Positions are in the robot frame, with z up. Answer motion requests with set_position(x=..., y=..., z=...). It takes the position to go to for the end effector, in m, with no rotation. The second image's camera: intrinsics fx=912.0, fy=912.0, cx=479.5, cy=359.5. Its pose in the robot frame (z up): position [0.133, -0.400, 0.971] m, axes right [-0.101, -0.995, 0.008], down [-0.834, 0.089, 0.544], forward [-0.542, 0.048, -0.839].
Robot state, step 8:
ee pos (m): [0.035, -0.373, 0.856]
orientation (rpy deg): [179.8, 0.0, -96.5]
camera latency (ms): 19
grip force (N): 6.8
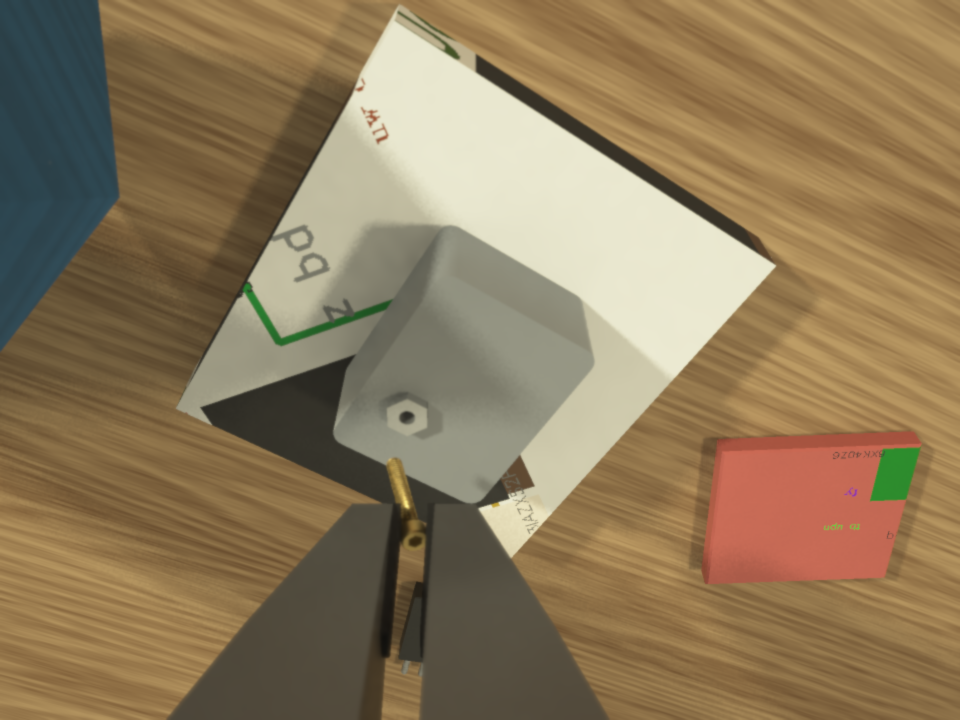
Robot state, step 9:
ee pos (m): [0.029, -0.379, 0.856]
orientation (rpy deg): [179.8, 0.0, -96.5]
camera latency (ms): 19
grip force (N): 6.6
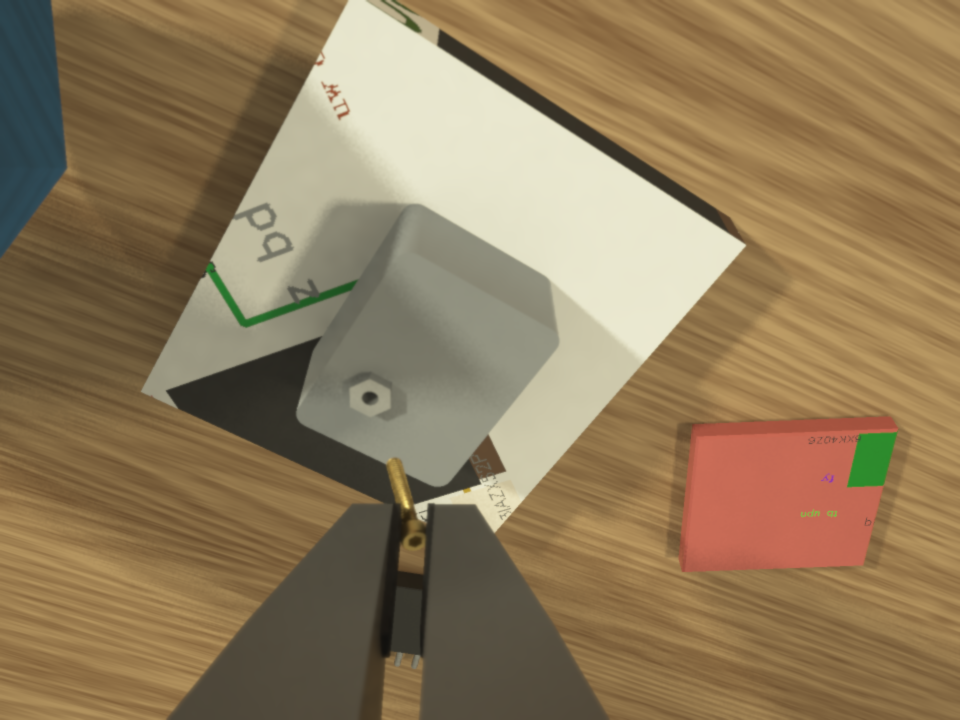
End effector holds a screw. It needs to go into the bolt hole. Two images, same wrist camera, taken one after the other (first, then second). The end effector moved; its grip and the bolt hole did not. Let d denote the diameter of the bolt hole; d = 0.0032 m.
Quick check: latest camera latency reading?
19 ms

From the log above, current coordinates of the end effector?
[0.029, -0.379, 0.856]
